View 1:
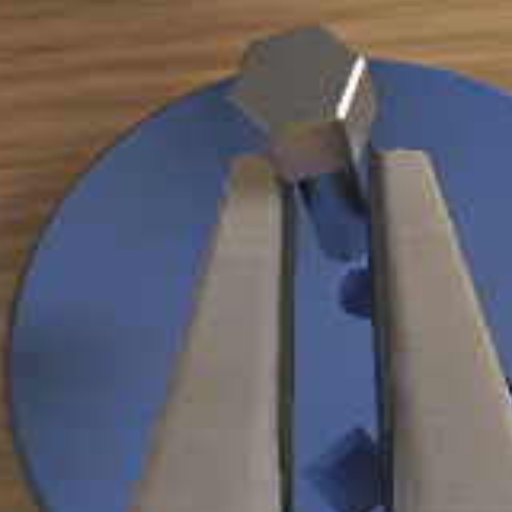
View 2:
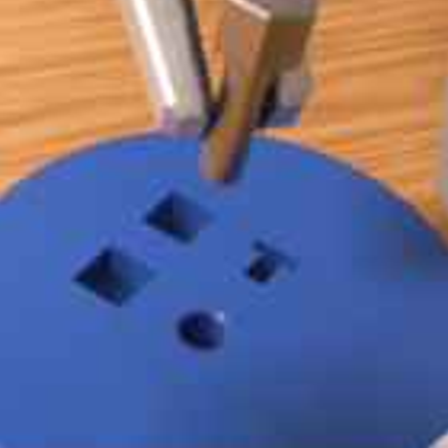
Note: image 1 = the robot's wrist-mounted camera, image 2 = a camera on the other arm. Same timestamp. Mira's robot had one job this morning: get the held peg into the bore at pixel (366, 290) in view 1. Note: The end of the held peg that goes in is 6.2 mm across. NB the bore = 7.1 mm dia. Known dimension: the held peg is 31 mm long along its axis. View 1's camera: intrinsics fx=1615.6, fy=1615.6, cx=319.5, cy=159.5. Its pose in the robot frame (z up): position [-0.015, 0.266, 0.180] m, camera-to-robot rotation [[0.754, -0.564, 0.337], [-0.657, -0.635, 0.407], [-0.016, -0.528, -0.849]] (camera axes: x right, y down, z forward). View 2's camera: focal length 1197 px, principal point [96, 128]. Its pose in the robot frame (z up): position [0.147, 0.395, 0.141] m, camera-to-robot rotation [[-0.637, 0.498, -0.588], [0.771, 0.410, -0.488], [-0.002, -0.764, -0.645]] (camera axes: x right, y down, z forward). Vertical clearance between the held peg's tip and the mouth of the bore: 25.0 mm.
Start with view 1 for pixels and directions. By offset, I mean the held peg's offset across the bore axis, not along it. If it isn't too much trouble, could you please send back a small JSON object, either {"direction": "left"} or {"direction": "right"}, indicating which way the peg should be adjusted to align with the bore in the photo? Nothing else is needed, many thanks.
{"direction": "right"}
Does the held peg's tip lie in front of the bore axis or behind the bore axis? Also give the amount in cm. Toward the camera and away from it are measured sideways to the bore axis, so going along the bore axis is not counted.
0.7 cm in front
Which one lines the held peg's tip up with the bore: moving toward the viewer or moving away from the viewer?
Away
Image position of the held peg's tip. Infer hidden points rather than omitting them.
[346, 238]
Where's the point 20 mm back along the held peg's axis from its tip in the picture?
[314, 138]
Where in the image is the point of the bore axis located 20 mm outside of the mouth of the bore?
[367, 208]
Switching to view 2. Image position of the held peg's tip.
[219, 173]
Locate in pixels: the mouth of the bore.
[203, 329]
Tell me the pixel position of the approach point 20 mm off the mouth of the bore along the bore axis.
[211, 234]
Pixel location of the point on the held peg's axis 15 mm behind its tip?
[243, 89]
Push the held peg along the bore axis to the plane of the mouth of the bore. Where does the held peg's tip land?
[208, 294]
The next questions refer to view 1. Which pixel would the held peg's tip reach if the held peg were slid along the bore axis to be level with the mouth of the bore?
[347, 339]
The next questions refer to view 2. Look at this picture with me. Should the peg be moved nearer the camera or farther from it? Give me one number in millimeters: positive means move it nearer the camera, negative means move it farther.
+7 mm
